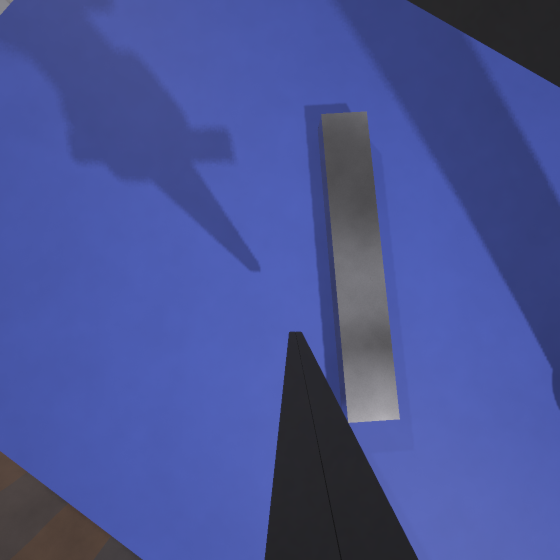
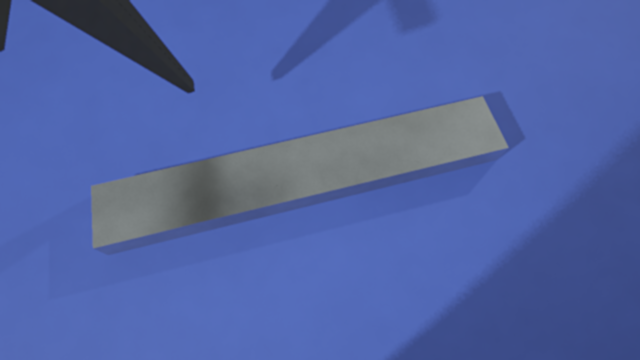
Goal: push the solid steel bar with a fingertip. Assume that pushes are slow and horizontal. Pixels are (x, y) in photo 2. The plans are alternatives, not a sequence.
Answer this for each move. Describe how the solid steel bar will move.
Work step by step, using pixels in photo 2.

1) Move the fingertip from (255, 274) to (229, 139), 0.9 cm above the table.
Center of mass: (303, 172)
Looking along the push, its line passes 4.0 cm left of the center of mass.
Pushing on the left turns it clockwise.
Answer: It slides, and turns clockwise by about 25° (seen from above).

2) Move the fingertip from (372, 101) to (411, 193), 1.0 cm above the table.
Center of mass: (303, 172)
Looking along the push, its line passes 5.7 cm left of the center of mass.
Pushing on the left turns it clockwise.
Answer: It slides, and turns clockwise by about 20° (seen from above).

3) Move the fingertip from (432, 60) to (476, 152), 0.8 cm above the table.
Center of mass: (303, 172)
Looking along the push, its line passes 10.6 cm left of the center of mass.
Pushing on the left turns it clockwise.
Answer: It slides, and turns clockwise by about 15° (seen from above).

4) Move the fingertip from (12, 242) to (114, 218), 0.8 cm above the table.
Center of mass: (303, 172)
The line of the push goes through the center of mass.
That leaves almost no lever to turn it.
Answer: It slides along with almost no turn.

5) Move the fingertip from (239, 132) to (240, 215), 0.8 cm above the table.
Center of mass: (303, 172)
Looking along the push, its line passes 3.9 cm right of the center of mass.
Pushing on the right turns it counterclockwise.
Answer: It slides, and turns counterclockwise by about 20° (seen from above).

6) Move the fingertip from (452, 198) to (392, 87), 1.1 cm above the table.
Center of mass: (303, 172)
Looking along the push, its line passes 7.5 cm right of the center of mass.
Pushing on the right turns it counterclockwise.
Answer: It slides, and turns counterclockwise by about 25° (seen from above).

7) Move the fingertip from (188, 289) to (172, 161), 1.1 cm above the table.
Center of mass: (303, 172)
Looking along the push, its line passes 7.6 cm left of the center of mass.
Pushing on the left turns it clockwise.
Answer: It slides, and turns clockwise by about 20° (seen from above).

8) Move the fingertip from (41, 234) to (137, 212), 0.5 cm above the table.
Center of mass: (303, 172)
Looking along the push, its line passes 0.1 cm right of the center of mass.
That leaves almost no lever to turn it.
Answer: It slides along with almost no turn.
